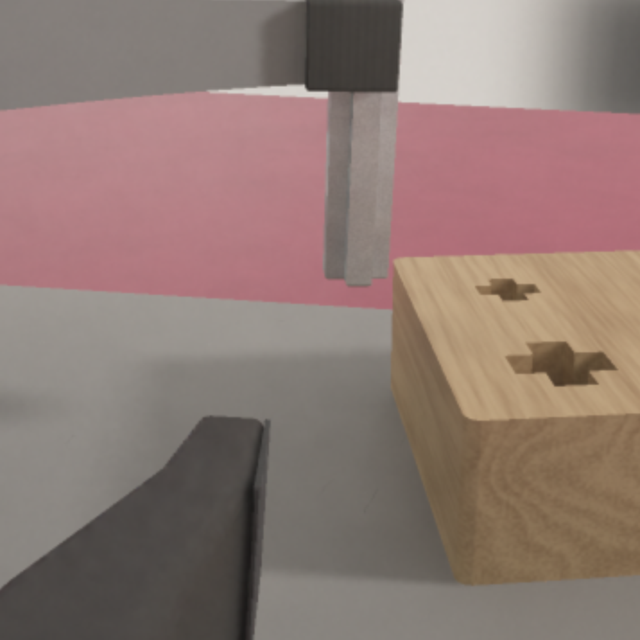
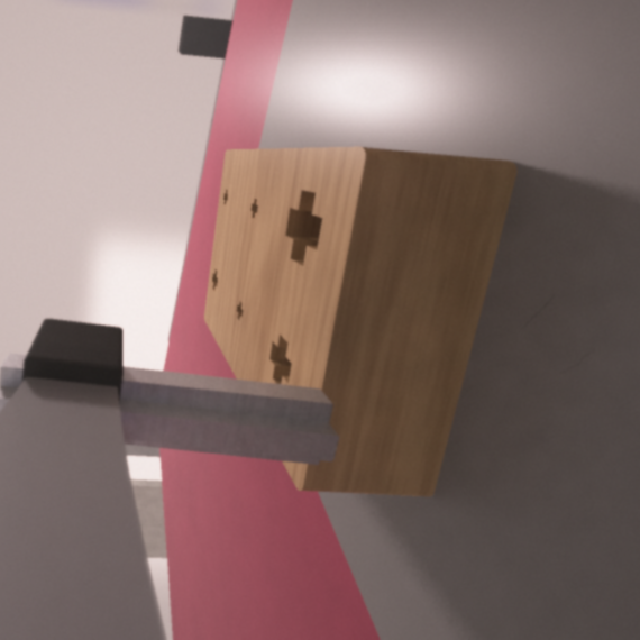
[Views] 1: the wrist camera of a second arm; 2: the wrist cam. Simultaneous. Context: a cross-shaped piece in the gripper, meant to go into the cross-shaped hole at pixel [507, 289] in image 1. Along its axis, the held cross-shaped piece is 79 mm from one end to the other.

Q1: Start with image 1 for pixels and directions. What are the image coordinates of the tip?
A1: (355, 275)

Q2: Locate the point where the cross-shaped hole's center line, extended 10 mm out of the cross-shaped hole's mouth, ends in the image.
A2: (510, 254)

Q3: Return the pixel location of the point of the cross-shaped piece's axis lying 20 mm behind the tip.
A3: (358, 201)

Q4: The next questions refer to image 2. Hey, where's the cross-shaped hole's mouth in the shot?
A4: (280, 360)

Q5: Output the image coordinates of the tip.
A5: (321, 426)

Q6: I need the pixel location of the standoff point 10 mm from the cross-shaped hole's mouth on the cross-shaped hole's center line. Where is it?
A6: (251, 359)

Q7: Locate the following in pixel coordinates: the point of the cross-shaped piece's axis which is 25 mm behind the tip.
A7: (221, 415)

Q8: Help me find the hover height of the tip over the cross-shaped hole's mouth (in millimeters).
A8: 7.1

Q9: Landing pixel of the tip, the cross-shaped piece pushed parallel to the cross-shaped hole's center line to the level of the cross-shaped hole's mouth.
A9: (349, 428)

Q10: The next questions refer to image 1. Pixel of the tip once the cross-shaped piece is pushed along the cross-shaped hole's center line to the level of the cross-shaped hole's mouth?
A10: (354, 300)

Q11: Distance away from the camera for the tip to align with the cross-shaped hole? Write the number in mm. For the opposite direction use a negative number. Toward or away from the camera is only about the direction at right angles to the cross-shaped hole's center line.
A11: +12.7

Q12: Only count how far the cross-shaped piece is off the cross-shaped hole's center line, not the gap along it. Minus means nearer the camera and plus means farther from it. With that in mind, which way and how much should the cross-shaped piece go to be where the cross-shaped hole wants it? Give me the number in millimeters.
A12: +12.7 mm

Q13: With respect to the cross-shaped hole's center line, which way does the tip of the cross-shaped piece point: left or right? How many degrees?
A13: 2 degrees left

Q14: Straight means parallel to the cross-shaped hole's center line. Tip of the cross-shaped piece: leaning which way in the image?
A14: Left

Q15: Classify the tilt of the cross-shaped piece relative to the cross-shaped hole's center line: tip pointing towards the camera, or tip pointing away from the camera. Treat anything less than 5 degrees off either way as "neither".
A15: neither

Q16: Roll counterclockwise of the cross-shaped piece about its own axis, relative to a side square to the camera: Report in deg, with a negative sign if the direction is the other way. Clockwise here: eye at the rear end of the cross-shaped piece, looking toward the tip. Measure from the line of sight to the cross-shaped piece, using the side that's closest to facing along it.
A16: +8
